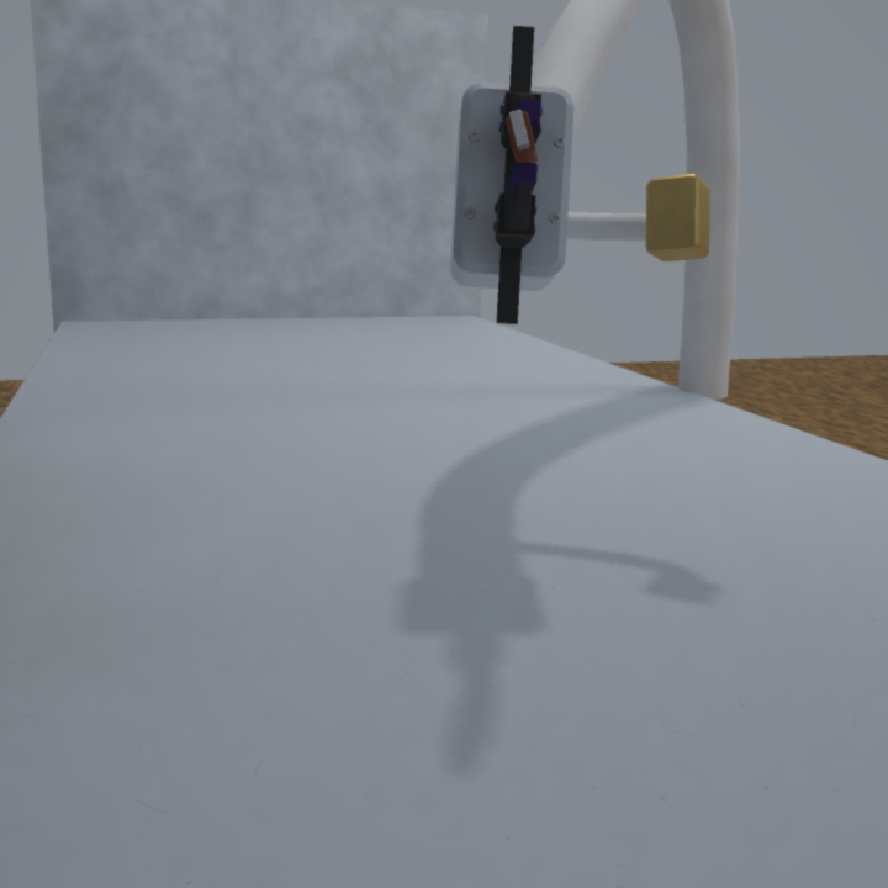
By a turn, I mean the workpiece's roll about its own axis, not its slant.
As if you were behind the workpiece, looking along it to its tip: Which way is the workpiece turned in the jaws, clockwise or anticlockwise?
clockwise
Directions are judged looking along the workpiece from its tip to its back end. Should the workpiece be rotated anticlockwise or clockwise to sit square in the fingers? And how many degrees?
16.6 degrees clockwise
